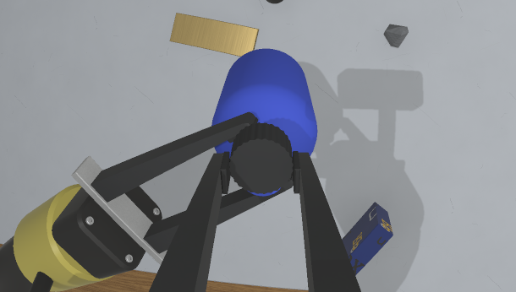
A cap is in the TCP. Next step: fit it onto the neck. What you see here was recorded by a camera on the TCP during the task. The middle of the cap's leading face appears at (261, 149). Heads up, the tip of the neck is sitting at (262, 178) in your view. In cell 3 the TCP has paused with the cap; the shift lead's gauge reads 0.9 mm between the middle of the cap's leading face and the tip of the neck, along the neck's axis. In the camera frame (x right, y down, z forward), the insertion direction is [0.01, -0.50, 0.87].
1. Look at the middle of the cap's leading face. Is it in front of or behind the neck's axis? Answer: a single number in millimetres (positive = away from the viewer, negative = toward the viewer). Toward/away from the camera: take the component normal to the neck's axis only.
-14
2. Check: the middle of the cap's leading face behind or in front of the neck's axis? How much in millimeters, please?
In front, 14 mm
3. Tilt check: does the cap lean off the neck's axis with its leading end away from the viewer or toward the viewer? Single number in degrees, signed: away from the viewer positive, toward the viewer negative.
0.0
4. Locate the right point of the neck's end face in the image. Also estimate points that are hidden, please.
(284, 179)
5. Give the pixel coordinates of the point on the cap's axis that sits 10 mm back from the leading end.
(261, 161)
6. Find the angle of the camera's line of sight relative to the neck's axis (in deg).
32.1°
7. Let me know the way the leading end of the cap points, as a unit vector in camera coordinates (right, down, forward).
[0.01, -0.50, 0.87]
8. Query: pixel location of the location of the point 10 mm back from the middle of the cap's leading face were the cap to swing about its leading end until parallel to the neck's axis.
(261, 161)
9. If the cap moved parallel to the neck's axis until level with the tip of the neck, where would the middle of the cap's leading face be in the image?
(261, 148)
